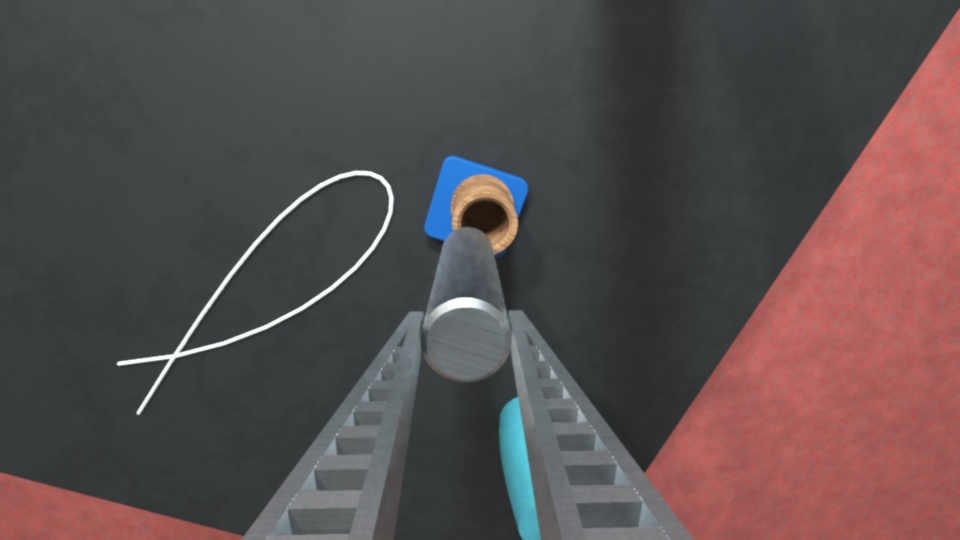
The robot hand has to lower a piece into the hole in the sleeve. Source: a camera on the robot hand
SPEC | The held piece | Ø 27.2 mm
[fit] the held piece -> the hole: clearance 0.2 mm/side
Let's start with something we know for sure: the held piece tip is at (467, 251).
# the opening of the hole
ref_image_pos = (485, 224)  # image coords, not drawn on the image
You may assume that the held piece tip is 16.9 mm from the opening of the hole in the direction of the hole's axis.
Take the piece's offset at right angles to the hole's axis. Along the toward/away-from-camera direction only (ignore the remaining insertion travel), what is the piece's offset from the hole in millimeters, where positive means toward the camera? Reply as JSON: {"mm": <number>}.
{"mm": -9.3}
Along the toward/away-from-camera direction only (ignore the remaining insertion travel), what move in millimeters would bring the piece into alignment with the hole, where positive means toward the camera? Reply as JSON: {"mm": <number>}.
{"mm": 9.3}
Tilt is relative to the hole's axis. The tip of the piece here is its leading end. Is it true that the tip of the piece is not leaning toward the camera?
Yes
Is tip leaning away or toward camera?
away
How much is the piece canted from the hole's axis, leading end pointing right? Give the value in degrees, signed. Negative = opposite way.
0
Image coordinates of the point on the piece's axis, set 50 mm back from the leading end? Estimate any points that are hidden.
(467, 278)
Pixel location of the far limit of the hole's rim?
(486, 247)
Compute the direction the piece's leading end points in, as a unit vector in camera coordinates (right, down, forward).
[-0.02, -0.26, 0.97]
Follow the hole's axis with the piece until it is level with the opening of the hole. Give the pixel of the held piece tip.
(467, 242)
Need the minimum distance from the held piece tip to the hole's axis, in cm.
1.43 cm
